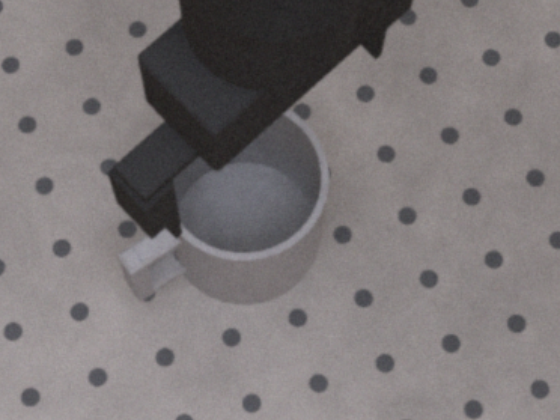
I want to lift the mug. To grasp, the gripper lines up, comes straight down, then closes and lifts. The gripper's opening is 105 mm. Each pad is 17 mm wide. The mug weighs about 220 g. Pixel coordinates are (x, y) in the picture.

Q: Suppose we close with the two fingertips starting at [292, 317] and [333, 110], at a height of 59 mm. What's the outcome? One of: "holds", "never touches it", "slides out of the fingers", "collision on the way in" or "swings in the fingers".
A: slides out of the fingers
